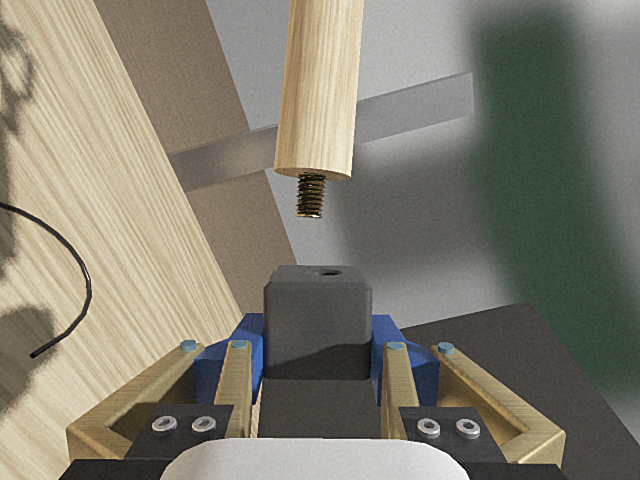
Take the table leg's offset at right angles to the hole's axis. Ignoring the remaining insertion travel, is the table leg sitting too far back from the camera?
No.
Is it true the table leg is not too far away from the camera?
Yes
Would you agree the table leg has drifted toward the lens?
Yes
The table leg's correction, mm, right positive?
5.6 mm
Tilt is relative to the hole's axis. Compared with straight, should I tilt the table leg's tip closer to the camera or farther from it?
Farther from the camera.
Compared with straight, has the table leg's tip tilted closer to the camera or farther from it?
Closer to the camera.
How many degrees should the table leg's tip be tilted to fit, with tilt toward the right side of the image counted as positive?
4°
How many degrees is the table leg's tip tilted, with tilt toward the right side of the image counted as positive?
-4°
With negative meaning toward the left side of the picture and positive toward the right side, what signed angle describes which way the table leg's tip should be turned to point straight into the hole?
+4°
